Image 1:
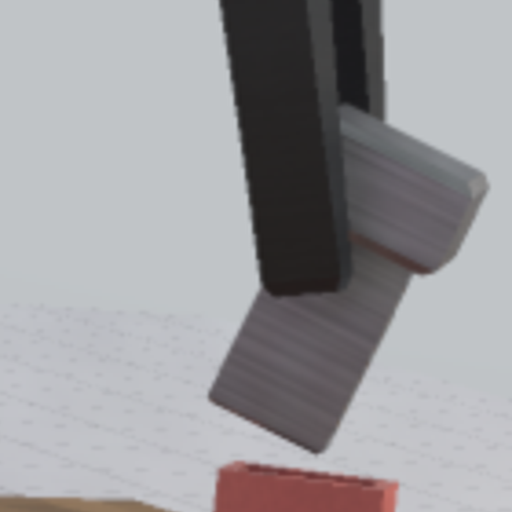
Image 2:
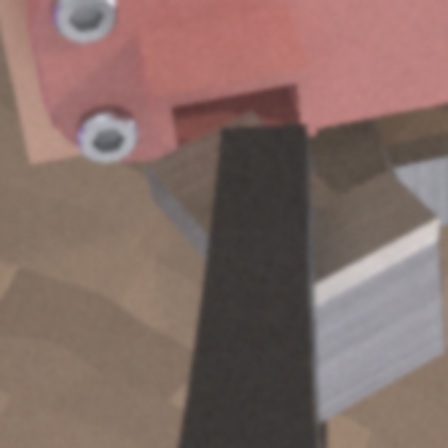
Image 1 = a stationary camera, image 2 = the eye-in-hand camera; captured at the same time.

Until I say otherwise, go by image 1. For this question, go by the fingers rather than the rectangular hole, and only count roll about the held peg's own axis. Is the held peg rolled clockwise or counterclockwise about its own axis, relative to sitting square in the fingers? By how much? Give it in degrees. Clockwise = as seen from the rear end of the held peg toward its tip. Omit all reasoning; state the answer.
3 deg counterclockwise
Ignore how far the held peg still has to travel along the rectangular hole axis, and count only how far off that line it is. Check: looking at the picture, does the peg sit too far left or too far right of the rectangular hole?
Too far left
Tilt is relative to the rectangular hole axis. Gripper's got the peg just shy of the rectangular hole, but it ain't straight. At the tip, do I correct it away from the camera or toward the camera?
Toward
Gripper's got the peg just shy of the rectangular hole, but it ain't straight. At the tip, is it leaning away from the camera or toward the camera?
Away
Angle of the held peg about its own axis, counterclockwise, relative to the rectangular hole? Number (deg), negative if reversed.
3
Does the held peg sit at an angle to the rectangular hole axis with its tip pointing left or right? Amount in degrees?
19 deg left
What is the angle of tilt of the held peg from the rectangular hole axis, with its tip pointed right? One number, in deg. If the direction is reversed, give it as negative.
-19
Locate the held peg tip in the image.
[266, 426]
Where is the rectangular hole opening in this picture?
[309, 475]
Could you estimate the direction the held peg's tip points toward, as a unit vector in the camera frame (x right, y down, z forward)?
[-0.44, 0.89, 0.05]
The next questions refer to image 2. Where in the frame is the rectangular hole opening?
[237, 116]
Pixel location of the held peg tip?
[199, 153]
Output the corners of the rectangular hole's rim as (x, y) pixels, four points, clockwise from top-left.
[171, 106], [297, 82], [300, 125], [177, 149]
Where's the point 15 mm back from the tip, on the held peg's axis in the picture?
[287, 246]
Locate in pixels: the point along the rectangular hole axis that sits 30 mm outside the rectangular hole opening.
[310, 343]
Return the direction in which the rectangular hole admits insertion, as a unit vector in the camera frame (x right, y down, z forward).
[-0.21, -0.68, 0.71]
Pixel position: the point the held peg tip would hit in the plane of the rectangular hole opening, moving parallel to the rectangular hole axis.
[192, 127]
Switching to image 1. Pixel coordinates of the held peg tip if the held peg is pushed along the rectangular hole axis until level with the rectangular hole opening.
[260, 469]
